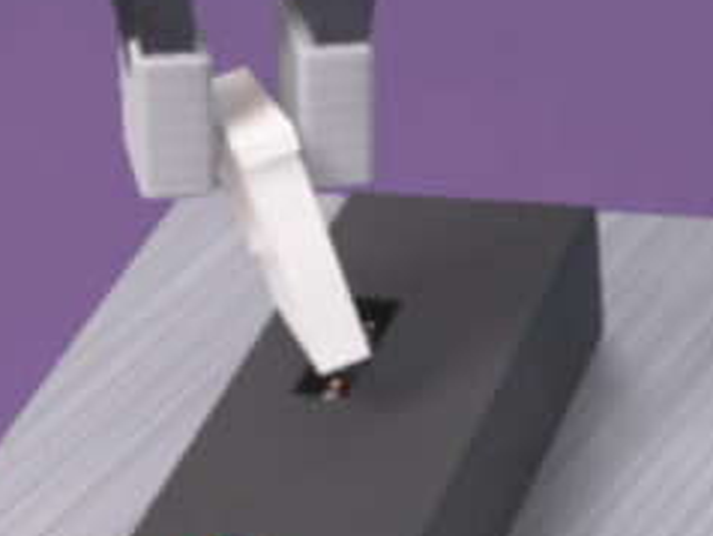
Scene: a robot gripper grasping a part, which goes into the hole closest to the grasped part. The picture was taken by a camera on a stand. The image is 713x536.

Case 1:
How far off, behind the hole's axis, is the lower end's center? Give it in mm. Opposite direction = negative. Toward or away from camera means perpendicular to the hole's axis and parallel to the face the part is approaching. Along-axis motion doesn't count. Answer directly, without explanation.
-7.1

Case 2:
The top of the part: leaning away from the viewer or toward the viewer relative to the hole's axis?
Away

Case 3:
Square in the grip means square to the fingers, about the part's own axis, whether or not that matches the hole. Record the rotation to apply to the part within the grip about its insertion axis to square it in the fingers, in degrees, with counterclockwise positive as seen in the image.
-2.7°

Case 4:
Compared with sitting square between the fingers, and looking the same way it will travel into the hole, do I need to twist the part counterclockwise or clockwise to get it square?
clockwise

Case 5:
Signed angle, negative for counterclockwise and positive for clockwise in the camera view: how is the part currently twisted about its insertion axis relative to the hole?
-30.1°

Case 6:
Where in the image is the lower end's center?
[323, 332]

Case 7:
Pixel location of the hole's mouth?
[348, 346]

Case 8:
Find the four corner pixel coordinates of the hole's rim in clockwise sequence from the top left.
[349, 296], [404, 300], [347, 398], [289, 394]

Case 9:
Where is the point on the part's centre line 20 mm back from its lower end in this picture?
[256, 147]

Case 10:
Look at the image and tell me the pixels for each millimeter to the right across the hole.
10.1

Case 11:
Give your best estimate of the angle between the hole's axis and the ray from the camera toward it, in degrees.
62.5°

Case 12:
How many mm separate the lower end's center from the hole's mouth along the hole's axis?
5.5 mm

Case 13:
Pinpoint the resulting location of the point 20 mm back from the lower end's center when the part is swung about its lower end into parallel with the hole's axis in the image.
[304, 144]

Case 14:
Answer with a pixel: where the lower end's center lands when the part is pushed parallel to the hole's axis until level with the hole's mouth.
[328, 381]

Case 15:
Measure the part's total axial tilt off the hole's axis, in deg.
13.9°
